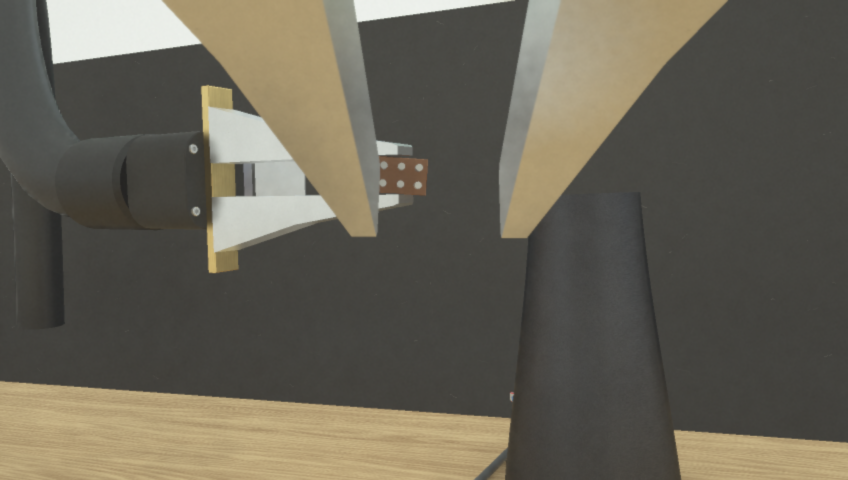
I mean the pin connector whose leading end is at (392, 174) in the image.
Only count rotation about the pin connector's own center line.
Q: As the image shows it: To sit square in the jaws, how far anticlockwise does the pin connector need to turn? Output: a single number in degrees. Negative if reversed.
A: +5
